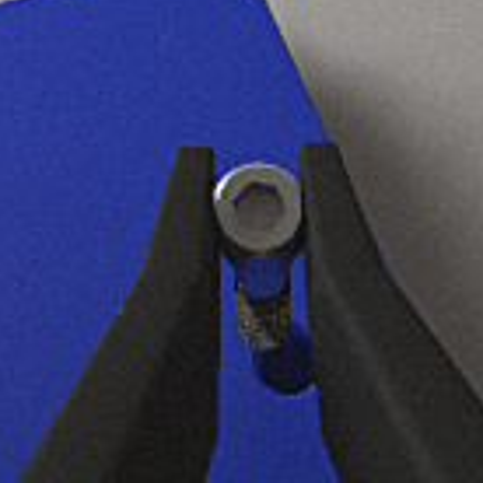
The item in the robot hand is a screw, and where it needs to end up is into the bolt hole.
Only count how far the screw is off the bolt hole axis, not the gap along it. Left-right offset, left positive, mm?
2 mm
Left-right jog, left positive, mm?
-2 mm
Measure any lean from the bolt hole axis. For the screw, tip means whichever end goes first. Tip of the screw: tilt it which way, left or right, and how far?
3° to the right
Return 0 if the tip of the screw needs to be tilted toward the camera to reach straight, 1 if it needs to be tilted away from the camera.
0
